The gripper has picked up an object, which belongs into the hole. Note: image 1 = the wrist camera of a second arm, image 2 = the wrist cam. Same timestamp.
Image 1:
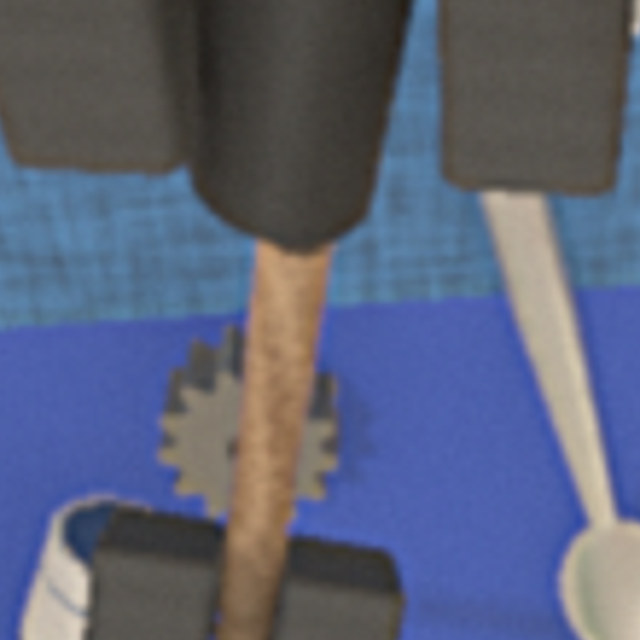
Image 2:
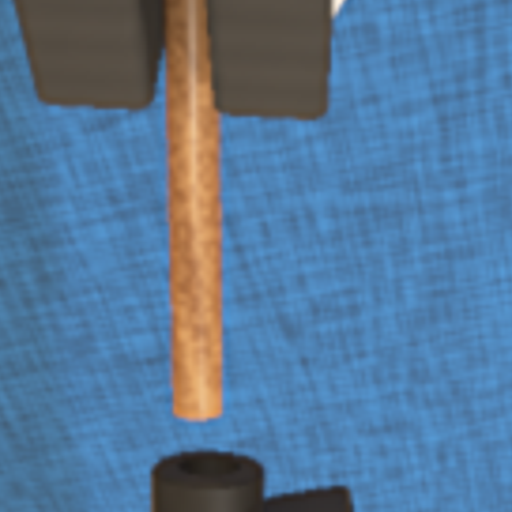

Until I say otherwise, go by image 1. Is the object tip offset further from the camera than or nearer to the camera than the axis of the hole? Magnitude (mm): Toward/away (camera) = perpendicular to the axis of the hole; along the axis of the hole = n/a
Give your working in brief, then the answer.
Image 1: leading end at x=297, y=231, hole at x=281, y=183
Image 2: leading end at x=197, y=412, hole at x=209, y=466
Let g be the gap along the axis, d the offset away from image 1's camera, and s the offset to the right in image 1
s ≈ 1.2 mm
In image 1 it looks 2.4 mm out along the axis: 0.75 g - 0.66 d + 0.01 s = 2.4
In image 2 it looks 4.9 mm out along the axis: 0.95 g + 0.31 d + 0.03 s = 4.9
Solving: g = 4.6 mm, d = 1.6 mm
=> 1.6 mm further
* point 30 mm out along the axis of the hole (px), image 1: x=236, y=509
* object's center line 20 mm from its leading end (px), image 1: x=267, y=456
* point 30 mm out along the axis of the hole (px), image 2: x=212, y=118
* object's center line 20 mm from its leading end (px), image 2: x=194, y=185
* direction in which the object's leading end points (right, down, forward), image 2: [-0.04, 0.94, 0.34]
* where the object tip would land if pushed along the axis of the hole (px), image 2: x=197, y=460
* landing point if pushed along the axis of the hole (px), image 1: x=306, y=169
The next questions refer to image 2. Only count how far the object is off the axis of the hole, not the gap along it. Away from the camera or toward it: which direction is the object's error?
Away from the camera.
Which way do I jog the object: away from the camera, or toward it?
toward
